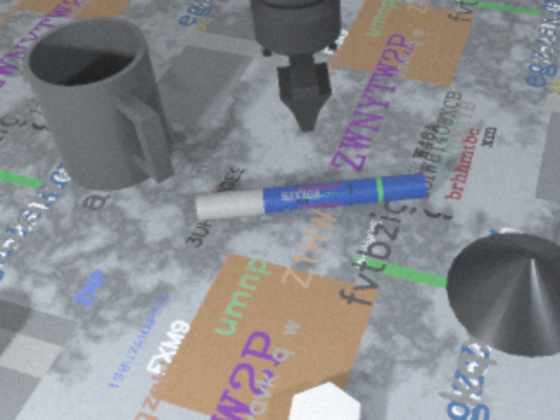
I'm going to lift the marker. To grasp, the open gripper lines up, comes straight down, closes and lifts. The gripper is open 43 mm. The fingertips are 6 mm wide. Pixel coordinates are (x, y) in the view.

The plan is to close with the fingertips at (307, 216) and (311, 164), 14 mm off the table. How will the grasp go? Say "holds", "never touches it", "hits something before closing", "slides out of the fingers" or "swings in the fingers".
slides out of the fingers
